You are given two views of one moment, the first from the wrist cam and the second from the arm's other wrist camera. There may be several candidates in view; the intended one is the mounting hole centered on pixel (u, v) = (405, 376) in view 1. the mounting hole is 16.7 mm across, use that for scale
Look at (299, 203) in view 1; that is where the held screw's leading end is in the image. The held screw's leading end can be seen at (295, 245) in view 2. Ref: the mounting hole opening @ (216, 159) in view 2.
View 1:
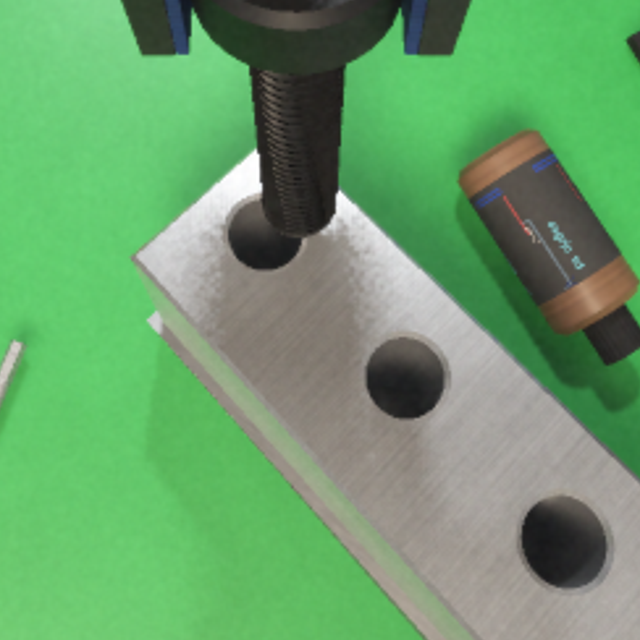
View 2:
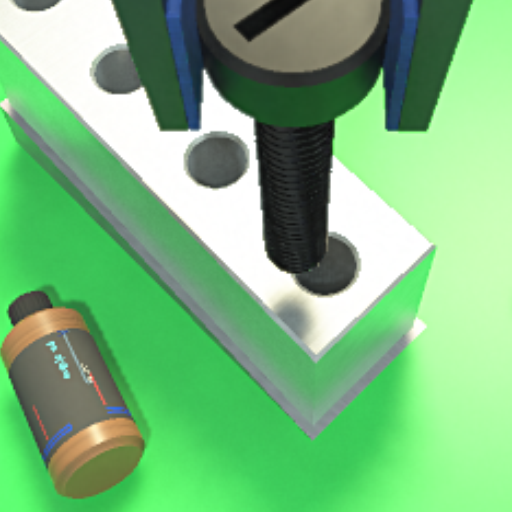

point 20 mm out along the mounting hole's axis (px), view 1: (414, 357)
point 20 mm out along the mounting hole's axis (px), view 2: (211, 121)
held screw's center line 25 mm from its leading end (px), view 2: (295, 202)
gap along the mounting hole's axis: 15 mm
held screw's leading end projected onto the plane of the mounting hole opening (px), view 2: (295, 269)
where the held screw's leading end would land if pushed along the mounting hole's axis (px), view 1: (299, 225)
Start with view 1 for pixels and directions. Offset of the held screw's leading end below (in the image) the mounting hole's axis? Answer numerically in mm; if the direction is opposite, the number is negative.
-33
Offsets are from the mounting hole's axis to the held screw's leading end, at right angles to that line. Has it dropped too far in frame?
No
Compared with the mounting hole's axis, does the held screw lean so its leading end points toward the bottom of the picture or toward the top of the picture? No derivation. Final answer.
down
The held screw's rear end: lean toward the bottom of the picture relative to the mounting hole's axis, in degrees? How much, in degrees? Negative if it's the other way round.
-2
